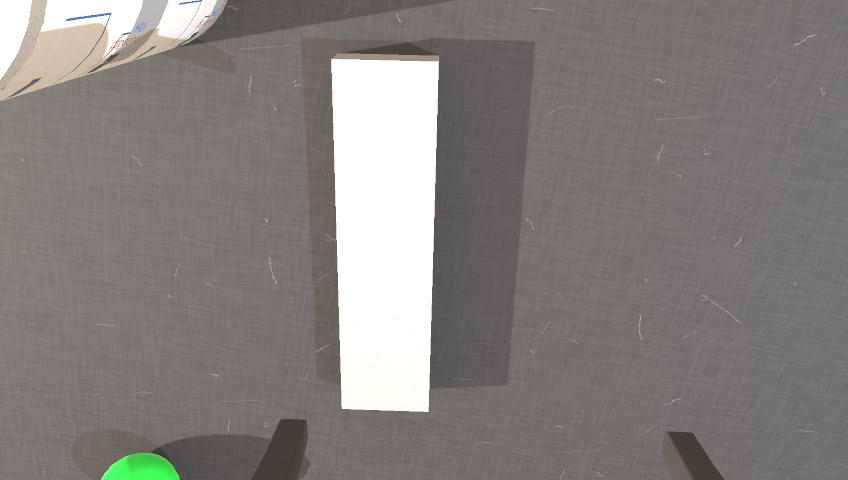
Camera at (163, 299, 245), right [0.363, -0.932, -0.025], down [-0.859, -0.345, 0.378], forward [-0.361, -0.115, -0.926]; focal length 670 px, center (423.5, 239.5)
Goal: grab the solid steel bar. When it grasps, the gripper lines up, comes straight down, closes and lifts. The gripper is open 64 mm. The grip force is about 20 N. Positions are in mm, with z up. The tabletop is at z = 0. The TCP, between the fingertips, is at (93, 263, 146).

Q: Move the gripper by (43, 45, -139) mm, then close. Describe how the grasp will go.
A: The fingers miss it, and close on air.

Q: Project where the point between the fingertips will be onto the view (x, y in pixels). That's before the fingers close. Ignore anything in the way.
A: (389, 34)
